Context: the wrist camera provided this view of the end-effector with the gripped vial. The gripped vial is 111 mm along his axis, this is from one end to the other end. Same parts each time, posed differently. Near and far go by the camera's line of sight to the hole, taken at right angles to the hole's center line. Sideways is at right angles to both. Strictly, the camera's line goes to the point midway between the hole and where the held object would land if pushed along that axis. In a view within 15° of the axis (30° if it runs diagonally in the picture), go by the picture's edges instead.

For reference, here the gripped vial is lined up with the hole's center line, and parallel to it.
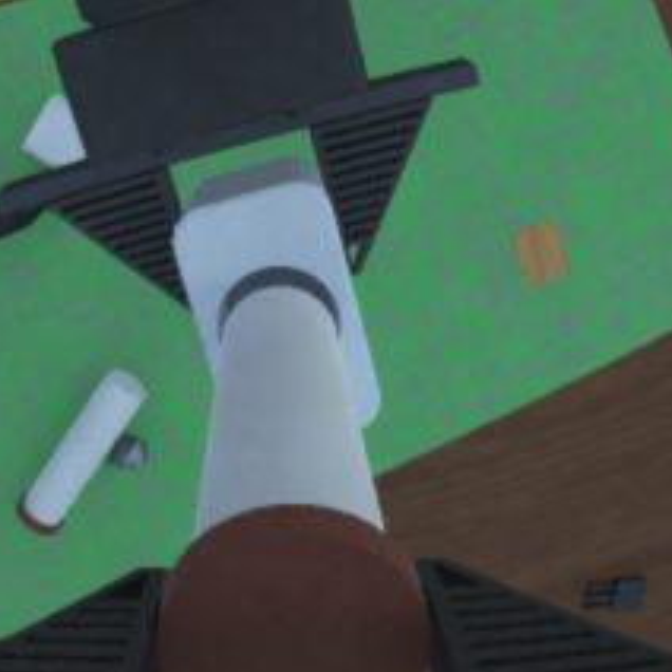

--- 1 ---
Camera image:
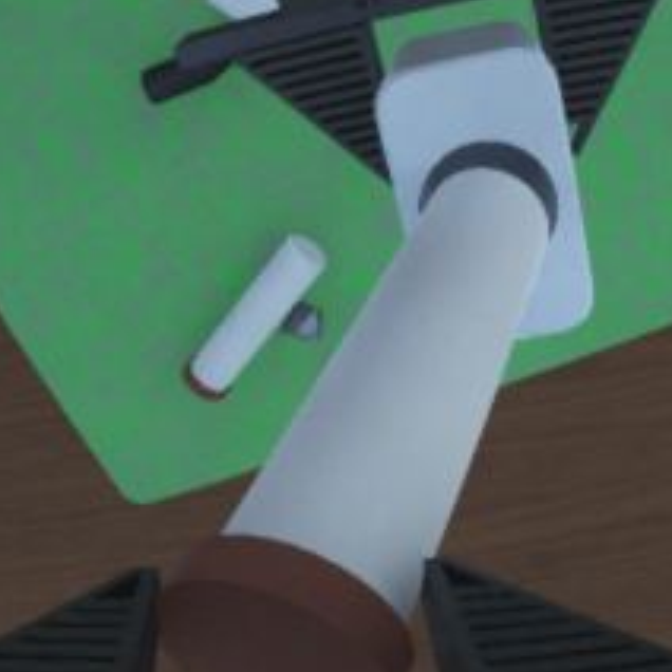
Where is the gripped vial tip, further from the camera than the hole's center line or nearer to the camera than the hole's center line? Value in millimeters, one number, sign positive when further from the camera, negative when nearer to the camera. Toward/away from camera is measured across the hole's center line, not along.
2.0
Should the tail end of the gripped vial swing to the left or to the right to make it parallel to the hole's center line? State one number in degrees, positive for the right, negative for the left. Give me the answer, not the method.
14
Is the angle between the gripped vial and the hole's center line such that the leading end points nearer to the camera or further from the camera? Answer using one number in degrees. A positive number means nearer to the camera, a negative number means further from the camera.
8
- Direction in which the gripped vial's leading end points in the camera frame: [0.36, -0.55, 0.75]

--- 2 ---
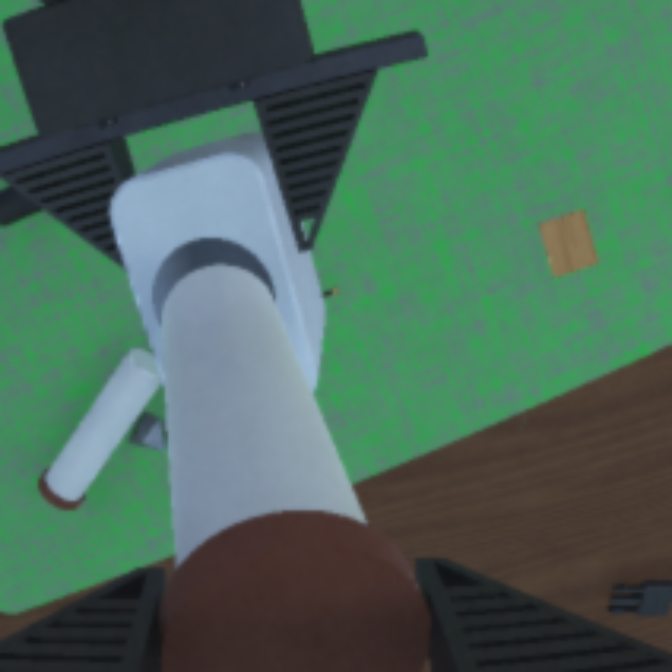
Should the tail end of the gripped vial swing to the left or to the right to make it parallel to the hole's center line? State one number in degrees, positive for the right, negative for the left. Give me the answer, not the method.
-13
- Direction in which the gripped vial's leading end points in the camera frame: [-0.19, -0.35, 0.92]

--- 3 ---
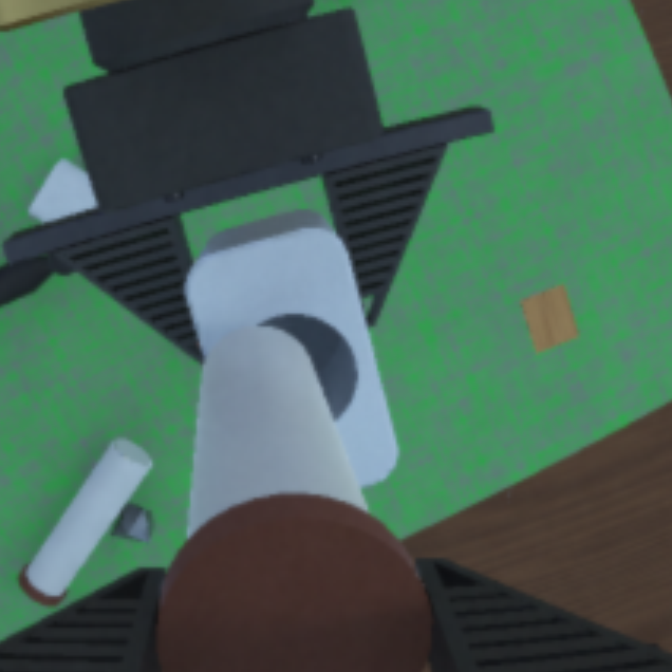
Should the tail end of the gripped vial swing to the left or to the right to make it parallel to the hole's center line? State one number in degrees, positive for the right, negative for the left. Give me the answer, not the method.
-3
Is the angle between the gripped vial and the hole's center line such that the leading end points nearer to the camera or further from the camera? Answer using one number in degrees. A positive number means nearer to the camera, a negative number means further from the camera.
0
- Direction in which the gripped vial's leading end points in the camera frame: [-0.11, -0.21, 0.97]
